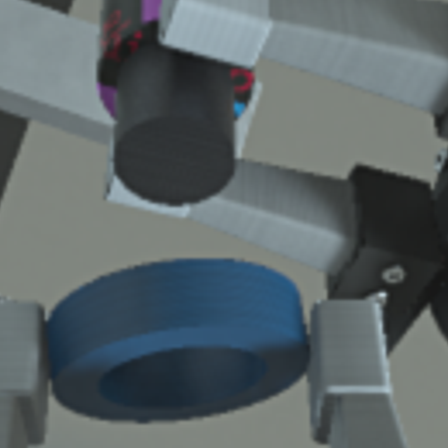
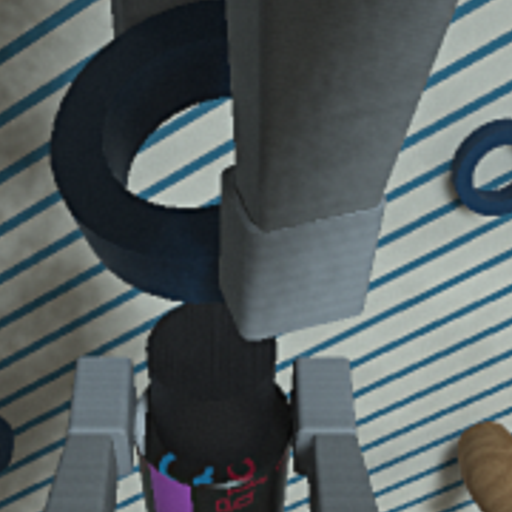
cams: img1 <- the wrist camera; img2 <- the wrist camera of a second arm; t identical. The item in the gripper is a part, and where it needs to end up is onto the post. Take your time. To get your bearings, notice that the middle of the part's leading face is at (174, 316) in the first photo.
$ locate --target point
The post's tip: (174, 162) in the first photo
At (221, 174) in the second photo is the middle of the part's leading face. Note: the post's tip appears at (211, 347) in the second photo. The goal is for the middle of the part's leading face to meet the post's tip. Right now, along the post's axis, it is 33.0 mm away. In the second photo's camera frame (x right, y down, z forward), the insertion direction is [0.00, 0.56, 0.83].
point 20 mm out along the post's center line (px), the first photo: (173, 255)
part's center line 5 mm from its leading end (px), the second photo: (212, 147)
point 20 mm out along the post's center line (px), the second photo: (209, 253)
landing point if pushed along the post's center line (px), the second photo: (222, 346)
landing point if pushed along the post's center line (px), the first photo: (175, 155)
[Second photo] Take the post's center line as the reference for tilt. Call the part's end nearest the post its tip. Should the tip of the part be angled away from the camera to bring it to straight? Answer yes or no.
no
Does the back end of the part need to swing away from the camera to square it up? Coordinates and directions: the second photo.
Yes
